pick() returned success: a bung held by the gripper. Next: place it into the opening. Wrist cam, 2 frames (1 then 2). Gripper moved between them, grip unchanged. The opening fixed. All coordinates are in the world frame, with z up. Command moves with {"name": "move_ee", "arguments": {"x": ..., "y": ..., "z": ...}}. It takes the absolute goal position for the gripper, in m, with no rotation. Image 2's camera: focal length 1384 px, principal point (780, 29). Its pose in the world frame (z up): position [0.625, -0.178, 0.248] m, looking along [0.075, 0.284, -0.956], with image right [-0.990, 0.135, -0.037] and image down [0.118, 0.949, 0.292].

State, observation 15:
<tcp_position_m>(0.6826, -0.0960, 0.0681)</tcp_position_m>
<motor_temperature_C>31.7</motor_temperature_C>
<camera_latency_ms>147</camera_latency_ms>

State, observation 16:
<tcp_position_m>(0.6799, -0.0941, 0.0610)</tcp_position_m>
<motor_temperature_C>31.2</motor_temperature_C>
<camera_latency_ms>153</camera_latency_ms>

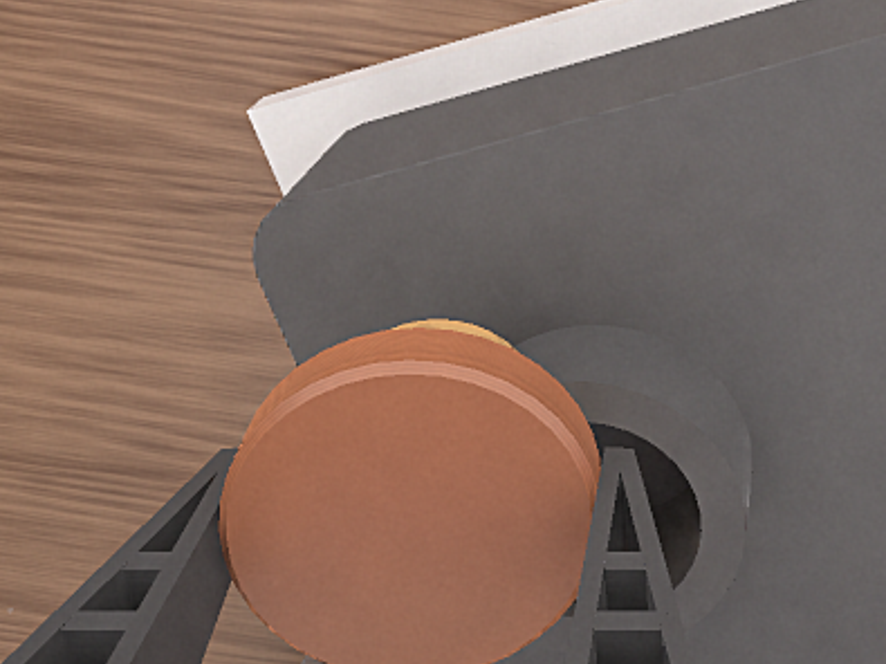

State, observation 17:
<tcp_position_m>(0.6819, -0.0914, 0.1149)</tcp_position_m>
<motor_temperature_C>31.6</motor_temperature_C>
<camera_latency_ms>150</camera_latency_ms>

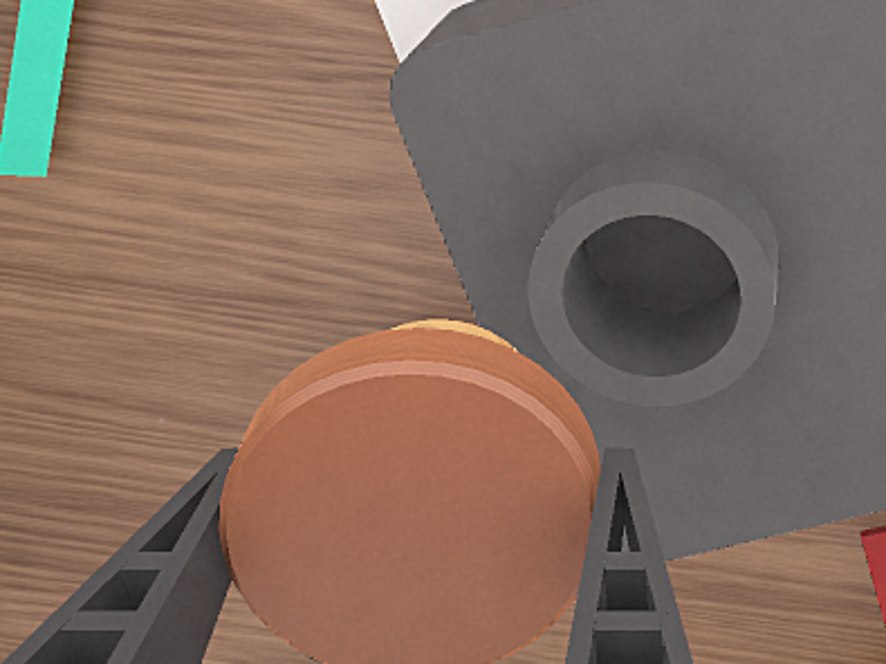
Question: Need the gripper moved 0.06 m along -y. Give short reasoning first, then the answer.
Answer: Now at (0.6819, -0.0914, 0.1149)
Move by (0.0000, -0.0600, 0.0000)
x: 0.6819 + 0.0000 = 0.6819
y: -0.0914 - 0.0600 = -0.1514
z: 0.1149 + 0.0000 = 0.1149
Answer: {"name": "move_ee", "arguments": {"x": 0.6819, "y": -0.1514, "z": 0.1149}}
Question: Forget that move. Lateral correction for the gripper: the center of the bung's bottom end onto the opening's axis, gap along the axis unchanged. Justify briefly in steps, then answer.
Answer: Now at (0.6819, -0.0914, 0.1149)
Move by (-0.0164, 0.0163, 0.0000)
x: 0.6819 - 0.0164 = 0.6655
y: -0.0914 + 0.0163 = -0.0751
z: 0.1149 + 0.0000 = 0.1149
Answer: {"name": "move_ee", "arguments": {"x": 0.6655, "y": -0.0751, "z": 0.1149}}
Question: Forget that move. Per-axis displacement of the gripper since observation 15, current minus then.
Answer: (-0.0007, 0.0046, 0.0468)
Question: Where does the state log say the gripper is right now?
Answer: (0.6819, -0.0914, 0.1149)
